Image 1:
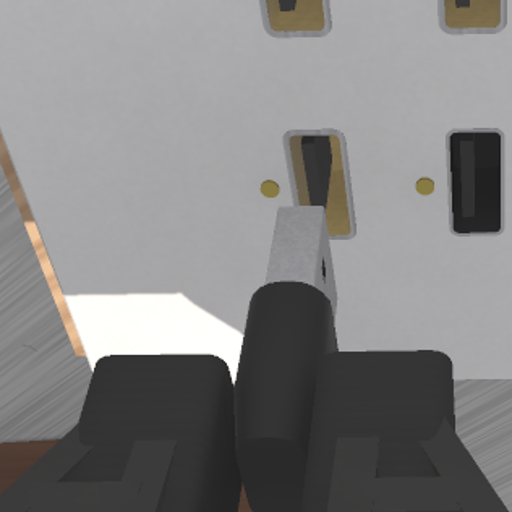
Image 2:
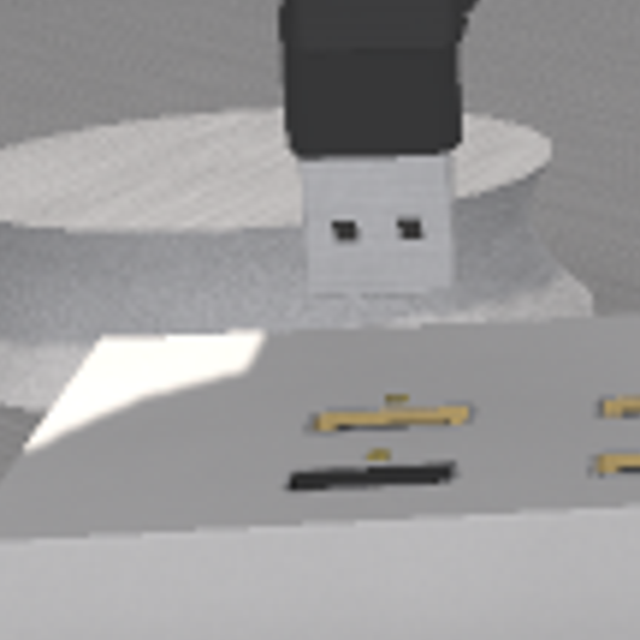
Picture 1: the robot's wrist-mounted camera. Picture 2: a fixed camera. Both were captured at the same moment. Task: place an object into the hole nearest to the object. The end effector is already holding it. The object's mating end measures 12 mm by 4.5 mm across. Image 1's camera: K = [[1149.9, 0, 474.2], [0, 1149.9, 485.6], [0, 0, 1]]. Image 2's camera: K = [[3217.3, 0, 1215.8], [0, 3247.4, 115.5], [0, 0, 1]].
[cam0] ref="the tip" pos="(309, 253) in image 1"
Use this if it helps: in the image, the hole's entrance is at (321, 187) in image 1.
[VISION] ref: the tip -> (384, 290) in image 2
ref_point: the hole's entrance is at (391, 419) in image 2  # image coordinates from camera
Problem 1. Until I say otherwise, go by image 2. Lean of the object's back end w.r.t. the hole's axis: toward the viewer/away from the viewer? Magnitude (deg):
0 deg

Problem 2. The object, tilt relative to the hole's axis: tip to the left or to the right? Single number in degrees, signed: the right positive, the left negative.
0
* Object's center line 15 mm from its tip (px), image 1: (294, 358)
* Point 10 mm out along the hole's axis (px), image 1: (312, 247)
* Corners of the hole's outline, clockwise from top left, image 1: (287, 135), (339, 134), (351, 234), (304, 235)
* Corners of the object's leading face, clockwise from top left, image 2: (314, 286), (459, 280), (455, 293), (308, 299)
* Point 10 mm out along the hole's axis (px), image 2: (384, 303)
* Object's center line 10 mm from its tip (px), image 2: (377, 173)
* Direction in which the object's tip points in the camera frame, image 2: [0.01, 0.98, 0.19]
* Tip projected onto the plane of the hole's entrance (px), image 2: (391, 418)
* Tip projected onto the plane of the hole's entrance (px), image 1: (318, 186)

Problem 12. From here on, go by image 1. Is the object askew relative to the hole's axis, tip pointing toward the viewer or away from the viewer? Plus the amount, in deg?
0 deg

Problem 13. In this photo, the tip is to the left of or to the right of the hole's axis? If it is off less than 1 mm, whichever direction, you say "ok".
ok
